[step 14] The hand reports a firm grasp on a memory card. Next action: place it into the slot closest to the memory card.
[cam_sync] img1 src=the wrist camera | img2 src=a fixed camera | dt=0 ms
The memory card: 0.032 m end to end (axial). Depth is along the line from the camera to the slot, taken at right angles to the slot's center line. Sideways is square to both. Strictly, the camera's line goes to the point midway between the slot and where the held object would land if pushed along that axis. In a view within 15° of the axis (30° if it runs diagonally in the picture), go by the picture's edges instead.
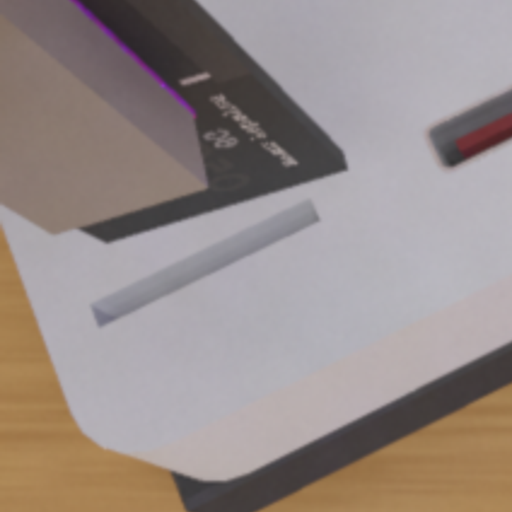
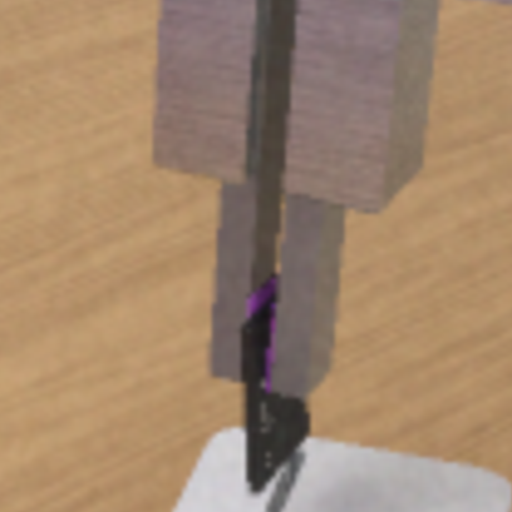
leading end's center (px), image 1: (226,197)
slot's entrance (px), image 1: (205,262)
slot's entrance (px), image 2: (286,482)
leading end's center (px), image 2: (279,464)
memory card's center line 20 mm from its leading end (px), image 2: (275,362)
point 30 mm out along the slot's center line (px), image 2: (298,335)
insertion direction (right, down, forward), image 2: [0.02, 0.90, 0.44]
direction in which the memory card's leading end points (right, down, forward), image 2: [0.12, 0.91, 0.40]
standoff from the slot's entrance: 7.7 mm
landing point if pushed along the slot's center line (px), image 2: (276,501)
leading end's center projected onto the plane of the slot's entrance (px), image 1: (269,233)
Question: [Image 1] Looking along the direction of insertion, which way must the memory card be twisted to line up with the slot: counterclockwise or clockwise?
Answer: counterclockwise
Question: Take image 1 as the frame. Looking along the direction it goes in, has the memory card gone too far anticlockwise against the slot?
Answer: No
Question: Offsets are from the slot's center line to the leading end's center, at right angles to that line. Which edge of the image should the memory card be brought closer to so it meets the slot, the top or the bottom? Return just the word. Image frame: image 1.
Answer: bottom
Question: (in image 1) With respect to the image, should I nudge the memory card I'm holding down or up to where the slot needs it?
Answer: down
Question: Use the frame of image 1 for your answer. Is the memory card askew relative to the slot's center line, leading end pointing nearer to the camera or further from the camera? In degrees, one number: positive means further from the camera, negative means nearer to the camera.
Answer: 6
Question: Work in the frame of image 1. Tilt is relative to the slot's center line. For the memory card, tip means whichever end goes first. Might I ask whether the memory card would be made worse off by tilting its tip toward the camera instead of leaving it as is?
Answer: No
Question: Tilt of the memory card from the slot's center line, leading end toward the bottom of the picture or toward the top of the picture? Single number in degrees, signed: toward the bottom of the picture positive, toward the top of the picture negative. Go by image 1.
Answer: -3
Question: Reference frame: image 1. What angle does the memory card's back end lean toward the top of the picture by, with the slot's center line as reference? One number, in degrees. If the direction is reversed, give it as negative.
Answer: -3
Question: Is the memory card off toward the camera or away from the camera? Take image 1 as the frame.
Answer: toward the camera
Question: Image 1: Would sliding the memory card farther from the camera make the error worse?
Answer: No
